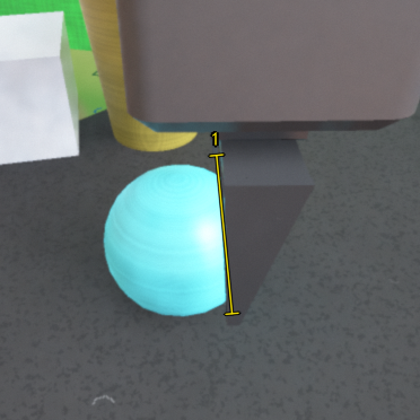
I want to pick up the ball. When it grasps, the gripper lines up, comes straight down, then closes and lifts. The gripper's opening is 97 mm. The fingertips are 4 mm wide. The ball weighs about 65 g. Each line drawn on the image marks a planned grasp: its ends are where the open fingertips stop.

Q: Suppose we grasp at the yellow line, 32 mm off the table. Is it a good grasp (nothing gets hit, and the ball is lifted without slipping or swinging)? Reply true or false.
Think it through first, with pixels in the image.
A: Open fingertips: (232, 313) and (216, 155)
Way in: clear.
The fingers overlap it by 22 mm from their tips.
They meet a corner or a slope.
That's too steep for friction to hold.
Answer: false
